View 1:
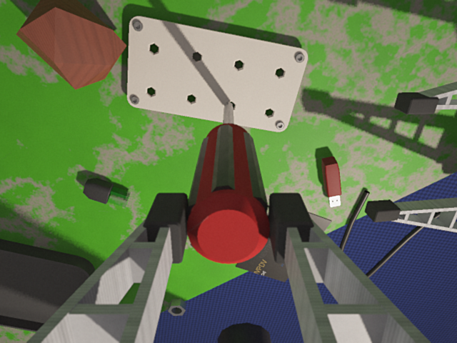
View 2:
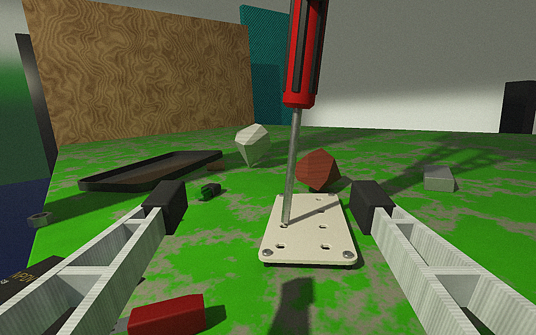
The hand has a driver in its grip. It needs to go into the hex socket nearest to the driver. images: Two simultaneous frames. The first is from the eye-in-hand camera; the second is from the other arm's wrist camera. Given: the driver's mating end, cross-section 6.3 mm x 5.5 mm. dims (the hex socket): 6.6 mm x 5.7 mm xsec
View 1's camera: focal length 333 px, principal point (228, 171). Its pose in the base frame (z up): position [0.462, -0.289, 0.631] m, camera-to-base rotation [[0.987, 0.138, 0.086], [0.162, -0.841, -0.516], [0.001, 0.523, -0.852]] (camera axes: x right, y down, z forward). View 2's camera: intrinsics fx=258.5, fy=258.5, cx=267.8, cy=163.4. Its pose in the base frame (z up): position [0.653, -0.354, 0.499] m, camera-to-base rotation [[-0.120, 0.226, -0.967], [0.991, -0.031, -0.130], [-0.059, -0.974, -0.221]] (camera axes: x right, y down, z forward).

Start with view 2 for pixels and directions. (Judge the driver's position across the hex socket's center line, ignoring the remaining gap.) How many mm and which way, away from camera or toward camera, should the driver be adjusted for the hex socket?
1.6 mm toward the camera.
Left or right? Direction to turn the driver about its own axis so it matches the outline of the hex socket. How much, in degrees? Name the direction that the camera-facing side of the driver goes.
11° left
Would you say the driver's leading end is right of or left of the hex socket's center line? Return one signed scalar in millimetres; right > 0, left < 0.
0.7
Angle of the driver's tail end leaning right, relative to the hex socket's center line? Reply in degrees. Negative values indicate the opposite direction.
9
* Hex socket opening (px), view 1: (230, 106)
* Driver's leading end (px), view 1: (228, 105)
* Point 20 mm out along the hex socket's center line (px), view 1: (230, 117)
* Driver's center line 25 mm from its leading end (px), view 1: (228, 114)
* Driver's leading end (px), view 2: (285, 222)
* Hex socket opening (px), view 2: (284, 225)
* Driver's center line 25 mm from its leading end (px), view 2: (288, 190)
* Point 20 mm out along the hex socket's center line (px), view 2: (283, 200)
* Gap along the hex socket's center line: 1.9 mm
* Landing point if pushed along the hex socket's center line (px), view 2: (285, 224)
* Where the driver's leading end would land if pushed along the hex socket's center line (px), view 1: (228, 105)
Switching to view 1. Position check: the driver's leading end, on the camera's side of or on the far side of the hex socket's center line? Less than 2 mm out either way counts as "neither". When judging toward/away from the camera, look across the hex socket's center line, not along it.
neither
